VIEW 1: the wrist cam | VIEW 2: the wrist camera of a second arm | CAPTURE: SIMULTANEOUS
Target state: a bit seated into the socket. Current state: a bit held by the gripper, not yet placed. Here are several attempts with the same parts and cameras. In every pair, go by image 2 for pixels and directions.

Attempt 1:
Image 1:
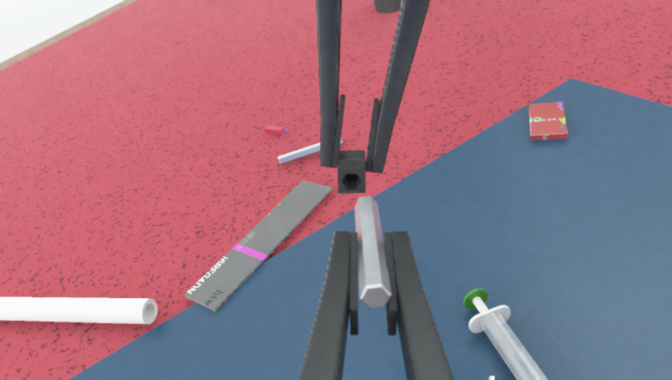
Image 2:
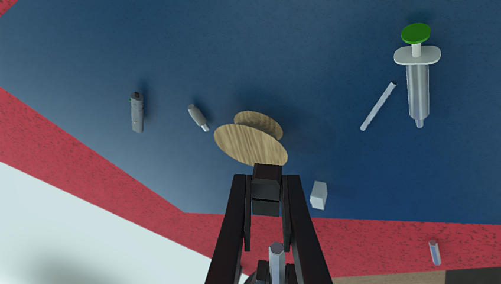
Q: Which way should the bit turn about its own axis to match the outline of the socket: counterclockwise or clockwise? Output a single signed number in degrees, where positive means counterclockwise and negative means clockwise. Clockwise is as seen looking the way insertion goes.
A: -7

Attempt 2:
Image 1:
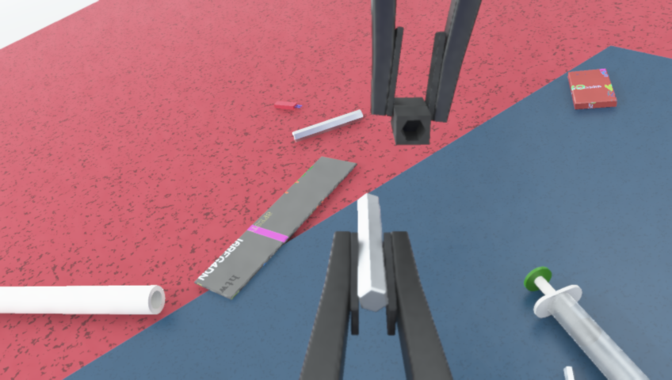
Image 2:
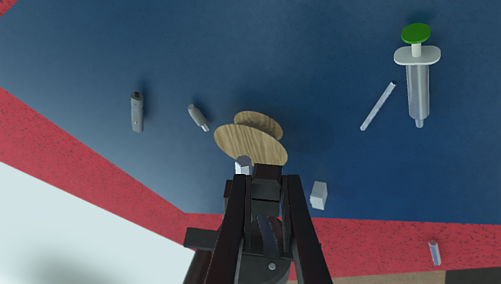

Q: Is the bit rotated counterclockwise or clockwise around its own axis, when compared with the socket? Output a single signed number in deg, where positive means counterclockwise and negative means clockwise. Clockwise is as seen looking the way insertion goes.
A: -19

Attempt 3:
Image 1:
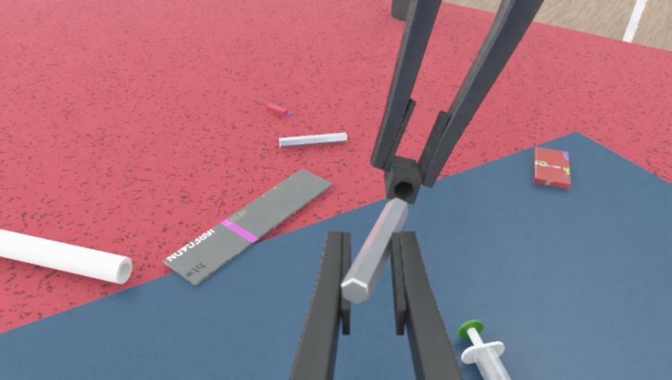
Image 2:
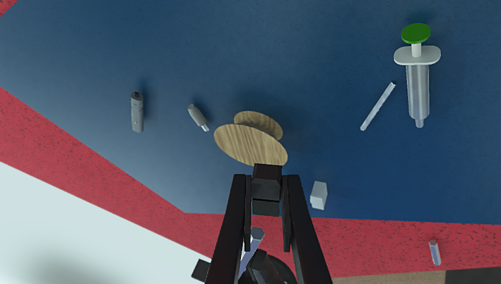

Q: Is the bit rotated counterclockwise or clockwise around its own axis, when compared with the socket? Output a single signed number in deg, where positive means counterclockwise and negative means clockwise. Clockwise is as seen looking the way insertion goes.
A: -7

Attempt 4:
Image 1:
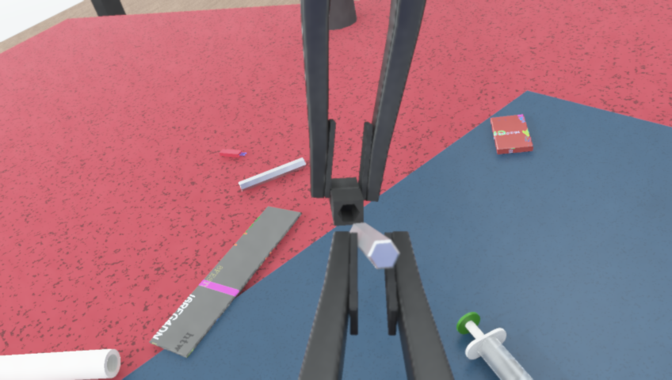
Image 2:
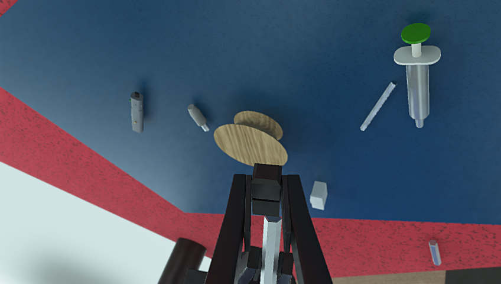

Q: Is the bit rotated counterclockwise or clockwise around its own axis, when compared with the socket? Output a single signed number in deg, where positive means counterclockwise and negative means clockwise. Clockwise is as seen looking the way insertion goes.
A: 1

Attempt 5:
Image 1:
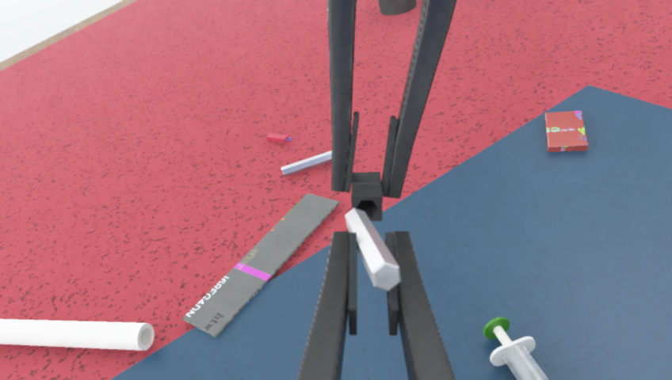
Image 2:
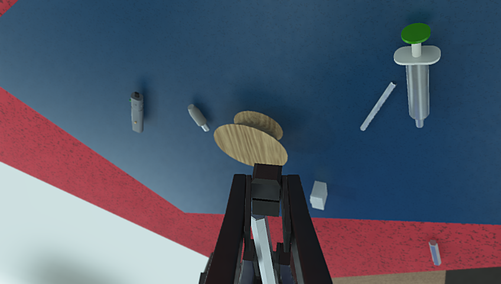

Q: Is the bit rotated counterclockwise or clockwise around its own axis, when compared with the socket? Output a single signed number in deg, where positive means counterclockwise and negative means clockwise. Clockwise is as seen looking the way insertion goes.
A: -23

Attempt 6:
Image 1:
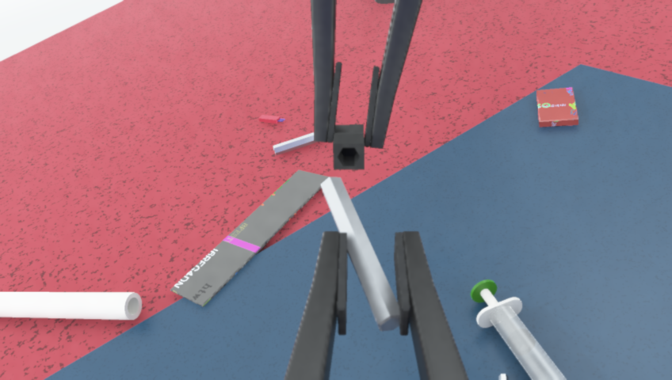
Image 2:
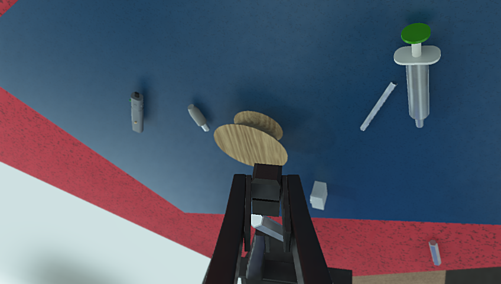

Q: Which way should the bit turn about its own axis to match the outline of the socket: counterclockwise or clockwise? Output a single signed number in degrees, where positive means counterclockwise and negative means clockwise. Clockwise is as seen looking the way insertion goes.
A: 19
